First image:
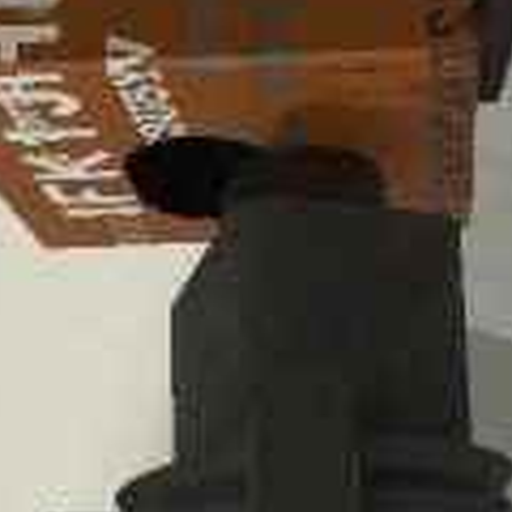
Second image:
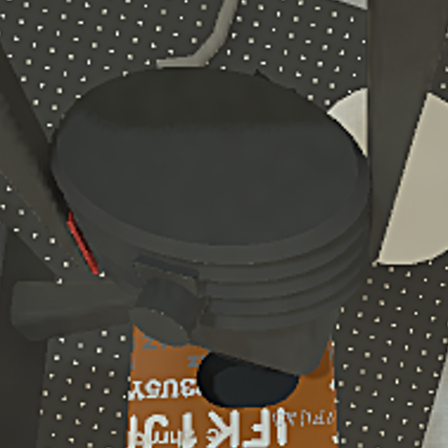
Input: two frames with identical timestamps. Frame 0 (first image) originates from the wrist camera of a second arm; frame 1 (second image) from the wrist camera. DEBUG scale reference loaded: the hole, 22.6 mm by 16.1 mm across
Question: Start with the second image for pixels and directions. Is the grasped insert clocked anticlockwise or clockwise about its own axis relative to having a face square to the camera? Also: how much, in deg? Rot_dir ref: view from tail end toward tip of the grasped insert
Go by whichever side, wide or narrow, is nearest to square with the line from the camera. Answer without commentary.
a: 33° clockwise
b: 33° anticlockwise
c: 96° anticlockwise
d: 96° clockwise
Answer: a
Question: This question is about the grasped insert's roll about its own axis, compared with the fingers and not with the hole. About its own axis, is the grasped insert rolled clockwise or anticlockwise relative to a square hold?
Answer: clockwise
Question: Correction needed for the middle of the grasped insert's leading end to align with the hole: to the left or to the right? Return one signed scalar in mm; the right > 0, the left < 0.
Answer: -2.8
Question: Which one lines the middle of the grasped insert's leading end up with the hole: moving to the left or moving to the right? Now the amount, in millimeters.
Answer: left, 2.8 mm
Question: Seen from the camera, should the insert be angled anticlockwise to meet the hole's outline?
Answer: Yes
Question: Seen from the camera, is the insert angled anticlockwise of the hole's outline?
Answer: No
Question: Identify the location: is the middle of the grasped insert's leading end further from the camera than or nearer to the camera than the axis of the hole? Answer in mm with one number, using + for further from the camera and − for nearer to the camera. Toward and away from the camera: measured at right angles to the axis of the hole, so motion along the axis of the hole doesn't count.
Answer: 9.2
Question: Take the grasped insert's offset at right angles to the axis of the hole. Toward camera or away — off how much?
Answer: 9.2 mm away from the camera.
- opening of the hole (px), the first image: (209,181)
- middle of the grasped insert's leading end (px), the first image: (302,186)
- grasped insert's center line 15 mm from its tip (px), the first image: (307,322)
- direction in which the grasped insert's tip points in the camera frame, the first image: [-0.06, -0.98, 0.19]
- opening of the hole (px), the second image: (248,374)
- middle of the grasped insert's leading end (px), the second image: (251,335)
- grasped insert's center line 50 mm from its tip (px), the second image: (210,165)
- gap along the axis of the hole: 0.6 mm
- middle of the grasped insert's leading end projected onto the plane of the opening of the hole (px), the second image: (251,336)
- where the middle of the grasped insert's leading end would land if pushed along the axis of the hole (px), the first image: (302,180)
